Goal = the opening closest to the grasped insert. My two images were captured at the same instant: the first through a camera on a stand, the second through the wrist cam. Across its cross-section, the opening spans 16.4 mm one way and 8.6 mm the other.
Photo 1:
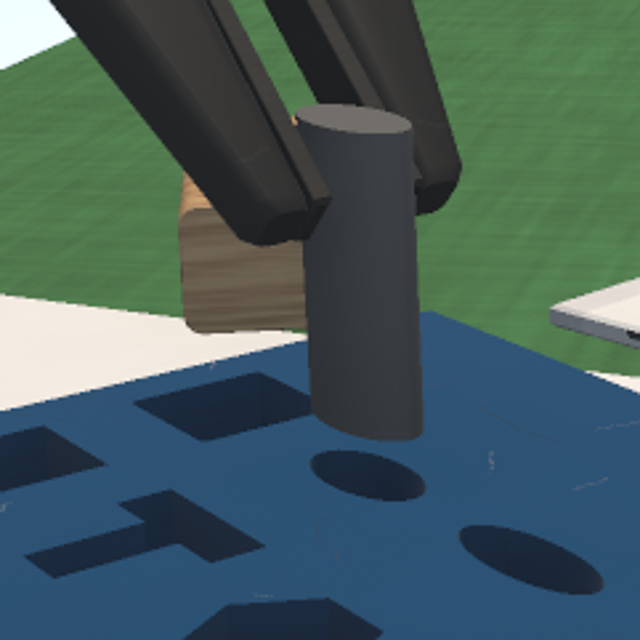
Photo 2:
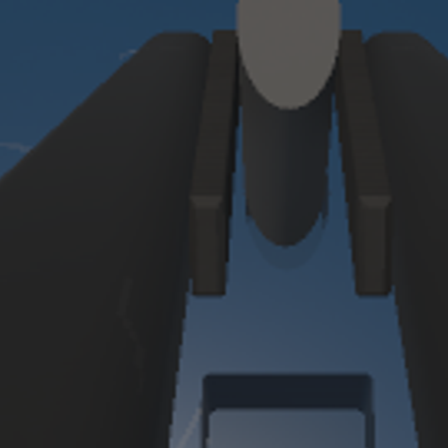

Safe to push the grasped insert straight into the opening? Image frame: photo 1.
Yes. It's lined up and straight, so push it straight in.
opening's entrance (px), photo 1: [366, 474]
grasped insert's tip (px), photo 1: [366, 417]
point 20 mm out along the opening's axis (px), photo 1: [359, 279]
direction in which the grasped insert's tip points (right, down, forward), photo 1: [0.02, 0.96, 0.27]
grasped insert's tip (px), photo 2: [285, 169]
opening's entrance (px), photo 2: [287, 192]
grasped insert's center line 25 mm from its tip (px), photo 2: [288, 46]
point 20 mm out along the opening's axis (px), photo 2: [288, 105]
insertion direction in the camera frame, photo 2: [0.00, 0.48, 0.88]
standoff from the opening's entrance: 5.9 mm
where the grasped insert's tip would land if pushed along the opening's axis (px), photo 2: [284, 192]
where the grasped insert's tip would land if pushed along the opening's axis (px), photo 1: [368, 474]

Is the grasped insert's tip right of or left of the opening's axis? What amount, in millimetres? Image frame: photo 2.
left, 0.2 mm
